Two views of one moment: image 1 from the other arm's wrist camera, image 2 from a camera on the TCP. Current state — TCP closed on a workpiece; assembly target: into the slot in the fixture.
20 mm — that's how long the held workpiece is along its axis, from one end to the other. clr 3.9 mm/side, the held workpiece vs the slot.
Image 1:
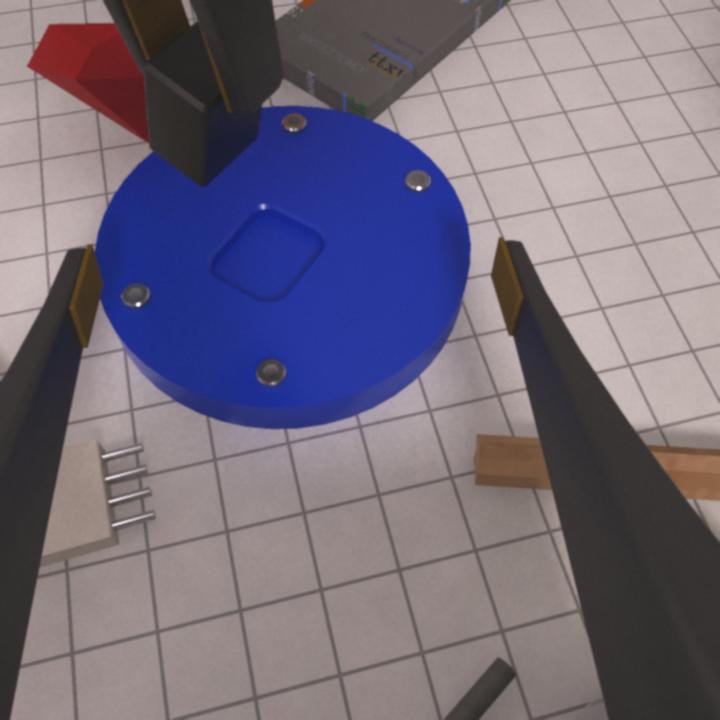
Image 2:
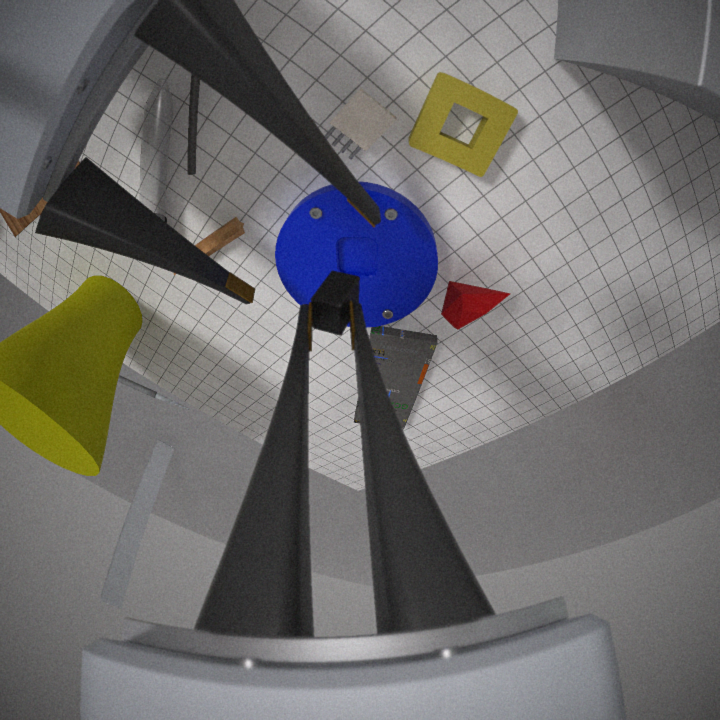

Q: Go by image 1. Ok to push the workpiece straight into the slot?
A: Not yet. Swing the workpiece's rear end 10 degrees left and 10 degrees farther from the camera, pivoting on its leading end. Twist it 3 degrees counterclockwise, as seen from its rear end. Move the workpiece 8 mm right and 8 mm farther from the camera. Then guide it straight in.
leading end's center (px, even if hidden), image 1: (204, 143)
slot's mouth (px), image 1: (267, 251)
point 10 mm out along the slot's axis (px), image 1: (263, 223)
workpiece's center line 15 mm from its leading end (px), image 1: (206, 83)
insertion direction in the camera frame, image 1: [-0.01, 0.48, 0.88]
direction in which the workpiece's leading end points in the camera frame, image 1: [-0.21, 0.35, 0.91]
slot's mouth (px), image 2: (356, 257)
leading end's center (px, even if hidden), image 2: (345, 287)
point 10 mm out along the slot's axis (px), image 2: (354, 267)
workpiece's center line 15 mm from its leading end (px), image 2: (331, 309)
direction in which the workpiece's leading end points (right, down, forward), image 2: [0.33, -0.69, 0.65]
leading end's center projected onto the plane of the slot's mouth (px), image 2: (356, 238)
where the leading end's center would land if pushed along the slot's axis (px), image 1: (237, 285)
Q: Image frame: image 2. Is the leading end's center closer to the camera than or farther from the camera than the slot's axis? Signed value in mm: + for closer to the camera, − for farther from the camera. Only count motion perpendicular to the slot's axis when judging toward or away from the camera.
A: 11
